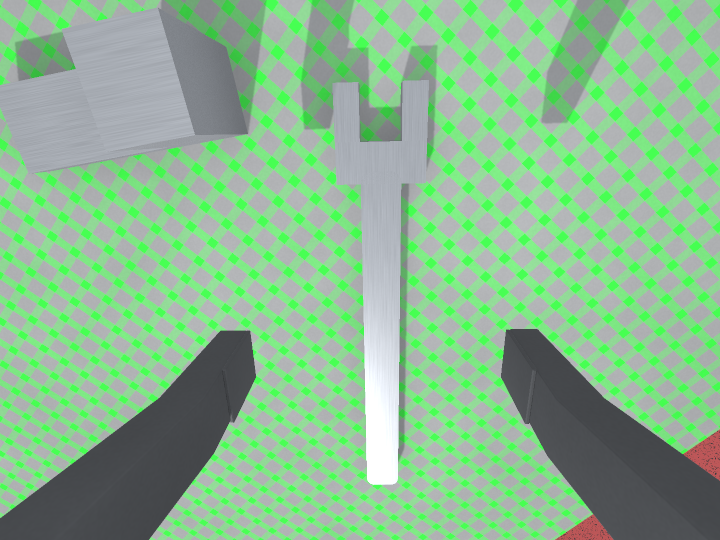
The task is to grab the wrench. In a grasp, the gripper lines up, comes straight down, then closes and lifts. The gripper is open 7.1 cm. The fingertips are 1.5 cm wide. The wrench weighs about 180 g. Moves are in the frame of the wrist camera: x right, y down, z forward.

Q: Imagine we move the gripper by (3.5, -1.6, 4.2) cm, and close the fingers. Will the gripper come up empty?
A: Yes

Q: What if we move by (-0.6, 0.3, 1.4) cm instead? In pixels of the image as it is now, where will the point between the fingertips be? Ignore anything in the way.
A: (356, 354)
